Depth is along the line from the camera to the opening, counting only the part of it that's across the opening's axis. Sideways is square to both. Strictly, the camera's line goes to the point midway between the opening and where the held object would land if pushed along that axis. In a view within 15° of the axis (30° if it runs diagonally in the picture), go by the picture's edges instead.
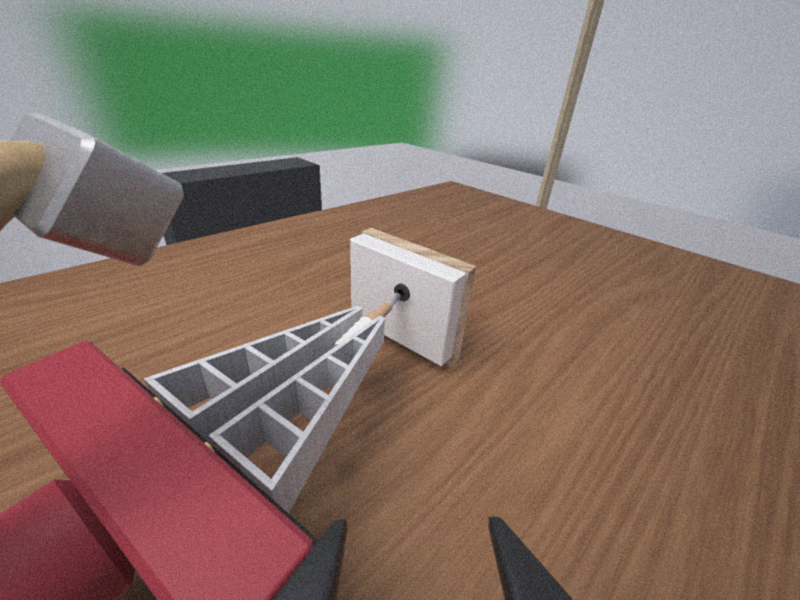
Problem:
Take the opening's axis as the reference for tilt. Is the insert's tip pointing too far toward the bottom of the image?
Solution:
No
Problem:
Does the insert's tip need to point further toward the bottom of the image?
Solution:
Yes
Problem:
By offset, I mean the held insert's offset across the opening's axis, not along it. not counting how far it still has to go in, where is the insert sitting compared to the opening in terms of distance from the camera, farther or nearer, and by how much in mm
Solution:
farther, 3.0 mm
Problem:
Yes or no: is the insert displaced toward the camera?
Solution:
No
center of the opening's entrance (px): [400, 293]
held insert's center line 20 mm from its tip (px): [381, 312]
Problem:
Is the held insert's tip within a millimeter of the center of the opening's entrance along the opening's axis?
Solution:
yes
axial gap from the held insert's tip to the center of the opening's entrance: 0.6 mm
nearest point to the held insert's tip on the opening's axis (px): [400, 293]
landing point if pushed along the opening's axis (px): [398, 295]
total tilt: 11 deg
